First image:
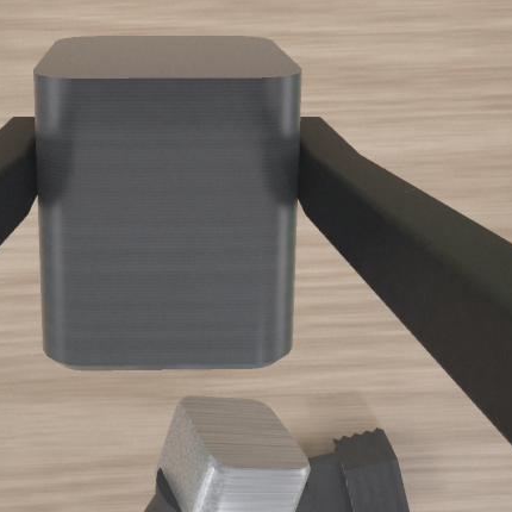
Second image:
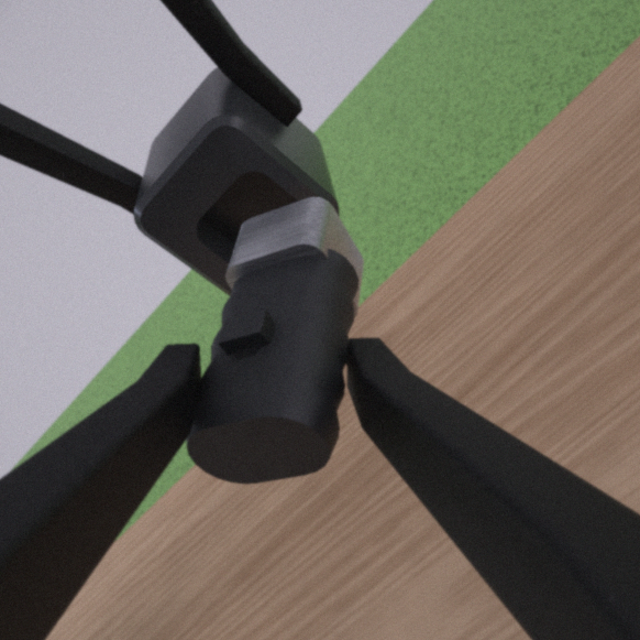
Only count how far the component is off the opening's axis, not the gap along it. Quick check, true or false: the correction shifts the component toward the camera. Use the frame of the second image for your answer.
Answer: False
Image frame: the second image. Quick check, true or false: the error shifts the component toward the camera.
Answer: True
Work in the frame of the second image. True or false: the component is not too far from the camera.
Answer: True
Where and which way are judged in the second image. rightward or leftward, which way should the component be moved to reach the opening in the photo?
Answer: leftward
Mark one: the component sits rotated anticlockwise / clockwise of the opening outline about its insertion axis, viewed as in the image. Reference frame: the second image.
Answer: clockwise
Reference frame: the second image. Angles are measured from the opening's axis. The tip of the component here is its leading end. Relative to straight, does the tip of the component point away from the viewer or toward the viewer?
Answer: toward
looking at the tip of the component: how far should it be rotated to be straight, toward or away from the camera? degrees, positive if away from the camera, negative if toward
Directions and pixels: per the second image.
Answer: +11°
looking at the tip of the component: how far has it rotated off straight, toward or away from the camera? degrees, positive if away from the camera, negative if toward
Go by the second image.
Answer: -11°
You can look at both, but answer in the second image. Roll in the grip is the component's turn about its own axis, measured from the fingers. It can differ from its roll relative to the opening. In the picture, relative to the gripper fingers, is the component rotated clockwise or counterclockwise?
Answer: It's rotated counterclockwise.
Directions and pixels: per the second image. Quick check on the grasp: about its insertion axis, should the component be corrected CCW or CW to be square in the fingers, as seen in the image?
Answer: CW
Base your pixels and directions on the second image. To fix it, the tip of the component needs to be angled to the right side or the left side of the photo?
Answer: It needs to be angled to the left side.
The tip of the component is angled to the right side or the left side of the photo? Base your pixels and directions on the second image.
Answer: It is angled to the right side.
